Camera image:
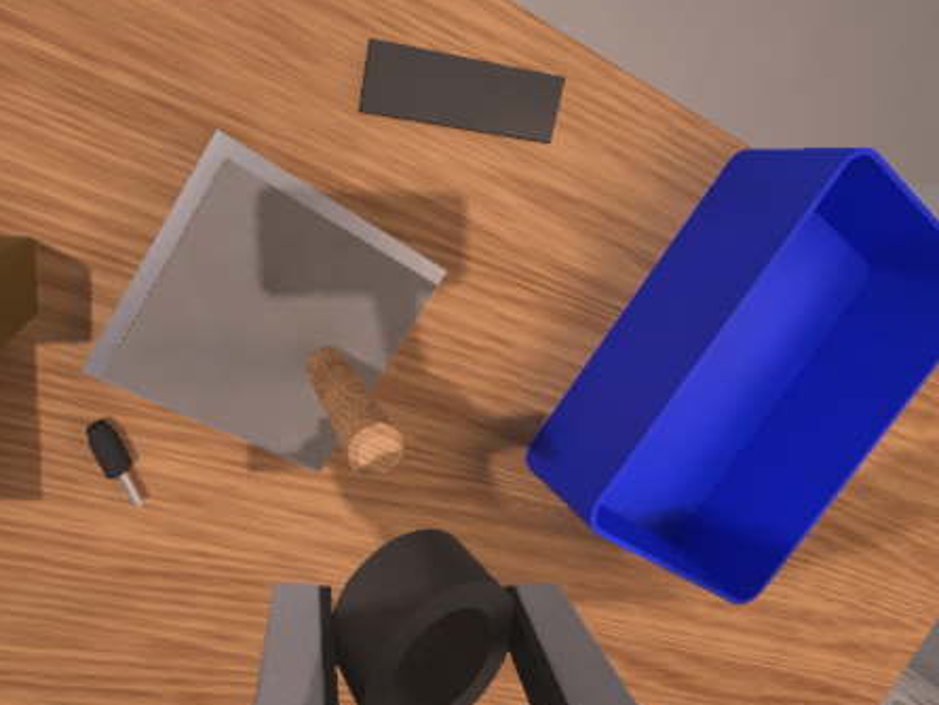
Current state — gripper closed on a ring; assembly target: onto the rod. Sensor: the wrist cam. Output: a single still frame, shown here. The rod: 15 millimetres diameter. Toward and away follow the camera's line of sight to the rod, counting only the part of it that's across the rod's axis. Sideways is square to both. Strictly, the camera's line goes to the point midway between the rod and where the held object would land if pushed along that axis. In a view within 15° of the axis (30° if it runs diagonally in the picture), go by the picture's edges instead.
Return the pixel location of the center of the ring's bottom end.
[401, 601]

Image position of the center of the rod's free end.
[378, 454]

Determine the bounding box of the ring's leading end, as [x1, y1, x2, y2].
[328, 527, 466, 672]

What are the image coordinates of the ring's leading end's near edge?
[374, 550]

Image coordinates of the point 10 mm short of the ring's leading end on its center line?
[436, 651]

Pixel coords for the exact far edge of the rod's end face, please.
[386, 470]

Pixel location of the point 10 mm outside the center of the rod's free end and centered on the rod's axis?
[394, 480]

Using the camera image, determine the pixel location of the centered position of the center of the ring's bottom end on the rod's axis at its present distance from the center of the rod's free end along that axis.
[442, 561]

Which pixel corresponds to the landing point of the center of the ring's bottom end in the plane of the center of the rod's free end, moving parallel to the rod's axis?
[348, 484]

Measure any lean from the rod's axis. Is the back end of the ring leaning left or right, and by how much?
Right, 10°

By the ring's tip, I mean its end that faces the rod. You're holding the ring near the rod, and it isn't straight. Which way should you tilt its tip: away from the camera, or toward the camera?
away

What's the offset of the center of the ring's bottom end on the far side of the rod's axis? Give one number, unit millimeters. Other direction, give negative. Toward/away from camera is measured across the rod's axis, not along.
+3.3

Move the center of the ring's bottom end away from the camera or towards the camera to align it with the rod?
towards
